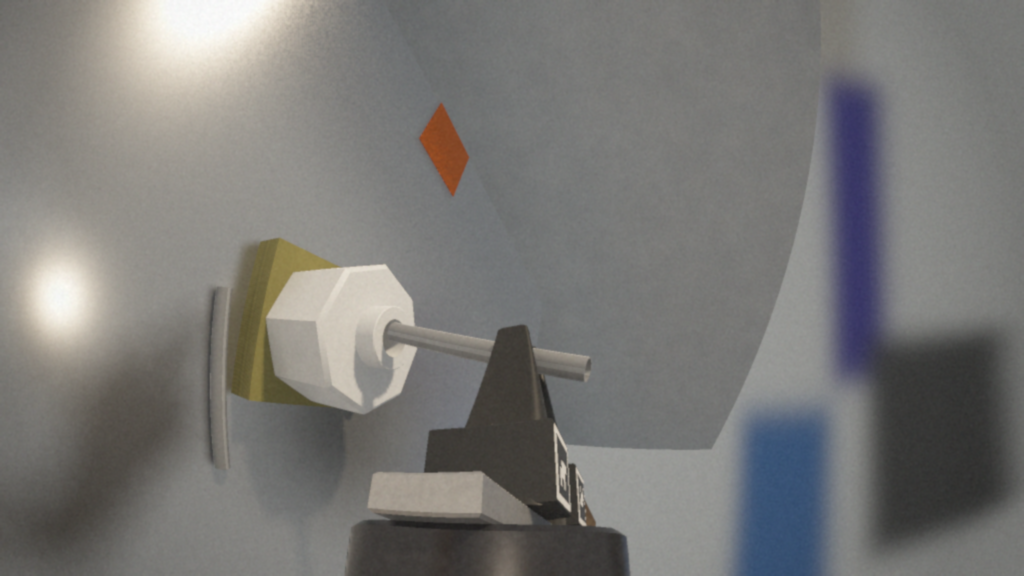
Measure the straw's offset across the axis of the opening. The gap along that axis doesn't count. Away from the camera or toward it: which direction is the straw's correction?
Away from the camera.

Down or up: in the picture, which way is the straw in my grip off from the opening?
up

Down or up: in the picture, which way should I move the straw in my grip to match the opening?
down

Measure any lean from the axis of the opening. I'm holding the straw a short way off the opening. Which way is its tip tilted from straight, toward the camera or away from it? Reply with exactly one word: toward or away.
away

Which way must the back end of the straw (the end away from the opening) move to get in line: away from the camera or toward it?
Away from the camera

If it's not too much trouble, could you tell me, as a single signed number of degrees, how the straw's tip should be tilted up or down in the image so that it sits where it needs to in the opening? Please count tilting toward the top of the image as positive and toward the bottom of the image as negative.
-7°
